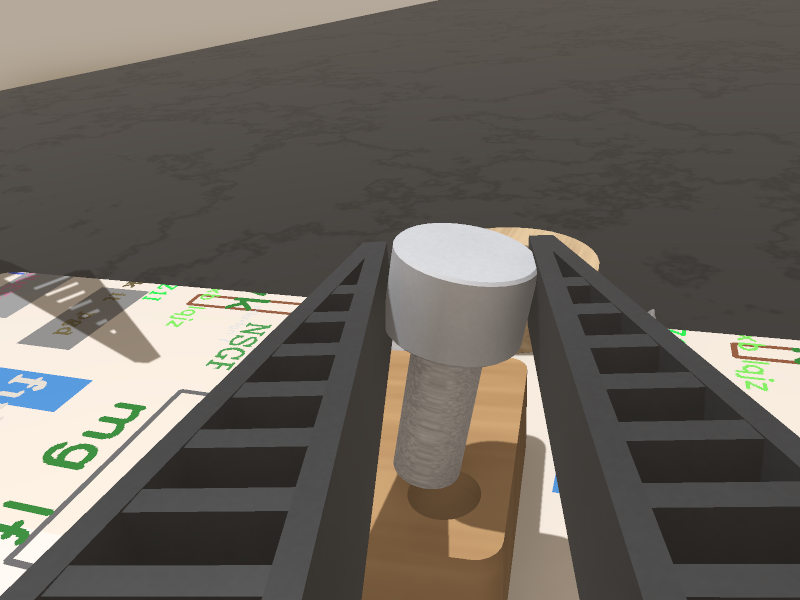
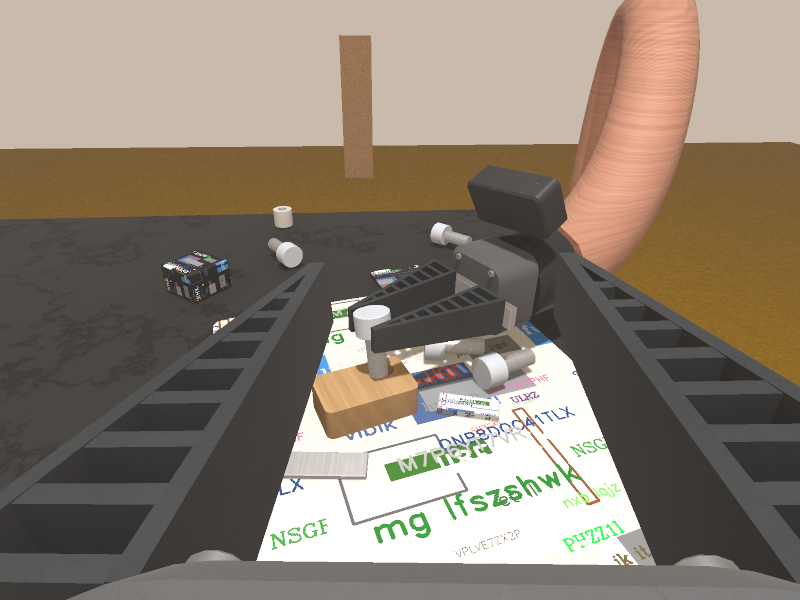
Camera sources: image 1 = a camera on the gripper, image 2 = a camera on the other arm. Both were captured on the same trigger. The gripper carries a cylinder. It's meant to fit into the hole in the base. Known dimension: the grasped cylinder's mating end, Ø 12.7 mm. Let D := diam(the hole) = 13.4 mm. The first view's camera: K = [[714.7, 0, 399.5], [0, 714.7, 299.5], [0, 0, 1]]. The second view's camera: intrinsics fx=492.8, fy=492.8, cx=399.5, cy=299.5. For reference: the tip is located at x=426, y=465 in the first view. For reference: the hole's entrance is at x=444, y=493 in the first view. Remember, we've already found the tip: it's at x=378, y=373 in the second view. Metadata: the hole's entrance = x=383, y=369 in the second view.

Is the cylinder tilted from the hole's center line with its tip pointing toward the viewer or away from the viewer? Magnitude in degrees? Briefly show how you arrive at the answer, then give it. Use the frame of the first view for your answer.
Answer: If it were straight, the cylinder would be seen about 50° from end-on
It's seen about 50° from end-on
Its back end leans 50 - 50 = 0°
Answer: 0°

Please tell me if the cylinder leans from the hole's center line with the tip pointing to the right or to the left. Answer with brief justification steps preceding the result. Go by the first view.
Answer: Tip at x=426, y=465
30 mm back along its center line: x=452, y=328
If it were straight, that would be at x=417, y=326
The difference has a component of 34.0 px to the right
At about 5.9 px/mm, that's 34.0 / 5.9 = 5.8 mm
Its back end leans asin(5.8 / 30) = 11° that way, so its tip points to the left
Answer: Left

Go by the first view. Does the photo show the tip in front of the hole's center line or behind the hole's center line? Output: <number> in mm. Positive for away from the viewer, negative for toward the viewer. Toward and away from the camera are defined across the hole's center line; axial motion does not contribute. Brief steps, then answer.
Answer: The first view: tip at x=426, y=465, hole at x=444, y=493
The second view: tip at x=378, y=373, hole at x=383, y=369
Let g be the gap along the axis, d the offset away from the first view's camera, and s the offset to the right in the first view
s ≈ -2.9 mm
In the first view it looks 5.1 mm out along the axis: 0.74 g + 0.67 d + 0.01 s = 5.1
In the second view it looks -2.6 mm out along the axis: 0.79 g - 0.36 d + 0.5 s = -2.6
Solving: g = 1.4 mm, d = 6.2 mm
Answer: 6.2

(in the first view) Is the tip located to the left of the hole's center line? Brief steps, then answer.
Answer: Tip at x=426, y=465, hole at x=444, y=493
Gap along the axis ≈ 1.4 mm
Pushed straight in, it lands at x=427, y=471
Its miss has a component of 15.8 px to the left
Scale that way ≈ 5.39 px/mm
Offset = 15.8 / 5.39 = 2.9 mm
Answer: Yes
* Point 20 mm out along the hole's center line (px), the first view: x=439, y=402
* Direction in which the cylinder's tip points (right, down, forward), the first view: [-0.13, 0.88, 0.46]
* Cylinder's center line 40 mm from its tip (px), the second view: x=372, y=318
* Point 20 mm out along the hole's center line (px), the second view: x=383, y=345
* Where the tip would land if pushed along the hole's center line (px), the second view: x=378, y=375
